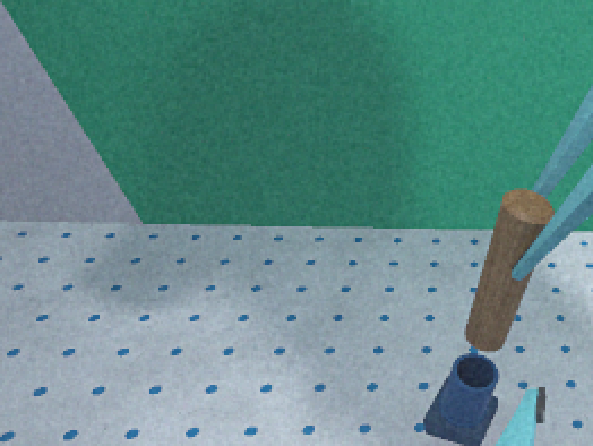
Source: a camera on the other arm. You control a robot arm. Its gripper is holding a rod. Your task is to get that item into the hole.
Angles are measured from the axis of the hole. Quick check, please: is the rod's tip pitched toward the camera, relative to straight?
Yes
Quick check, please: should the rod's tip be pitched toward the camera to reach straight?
No
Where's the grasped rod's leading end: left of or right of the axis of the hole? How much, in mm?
left, 2.2 mm
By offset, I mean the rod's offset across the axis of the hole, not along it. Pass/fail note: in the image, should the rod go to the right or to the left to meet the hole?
To the right
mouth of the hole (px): [475, 372]
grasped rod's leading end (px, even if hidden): [484, 338]
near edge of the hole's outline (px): [470, 386]
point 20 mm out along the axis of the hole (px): [483, 352]
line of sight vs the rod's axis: 44°
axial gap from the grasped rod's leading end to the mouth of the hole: 32.0 mm
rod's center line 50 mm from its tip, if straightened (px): [508, 272]
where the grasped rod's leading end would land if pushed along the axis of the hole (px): [472, 371]
